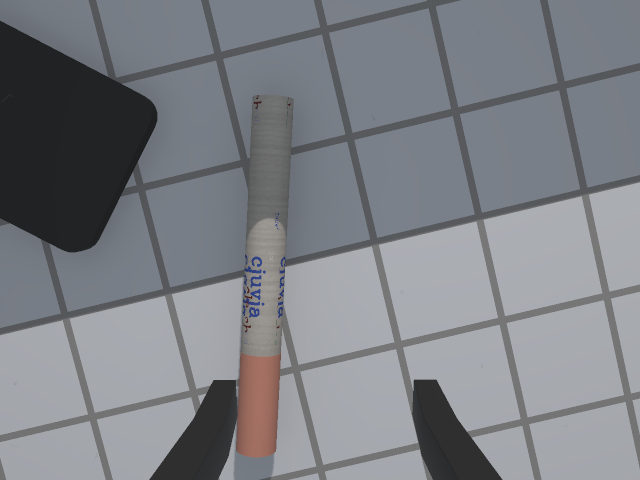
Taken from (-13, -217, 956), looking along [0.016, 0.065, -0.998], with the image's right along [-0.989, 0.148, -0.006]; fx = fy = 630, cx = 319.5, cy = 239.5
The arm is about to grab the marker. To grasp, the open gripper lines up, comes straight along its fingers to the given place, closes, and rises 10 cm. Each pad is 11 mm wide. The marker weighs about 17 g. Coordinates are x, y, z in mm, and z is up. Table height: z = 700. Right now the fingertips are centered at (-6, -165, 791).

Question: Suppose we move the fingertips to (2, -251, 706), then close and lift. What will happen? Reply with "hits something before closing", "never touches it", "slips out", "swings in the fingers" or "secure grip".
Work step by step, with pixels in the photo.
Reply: Open fingertips: (212, 119) and (332, 118)
Their height above the table: 6 mm
Way in: clear.
The fingers overlap it by 11 mm from their tips.
Width at the pads: 16 mm
Once gripped, the pads press on it head-on.
Weight: about 17 g
Center of mass: (264, 277)
The pads can hold that.
Answer: secure grip

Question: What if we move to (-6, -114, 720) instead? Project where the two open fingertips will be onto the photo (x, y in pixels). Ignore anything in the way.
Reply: (282, 467) and (405, 467)

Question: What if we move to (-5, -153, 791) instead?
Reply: (242, 440) and (417, 440)
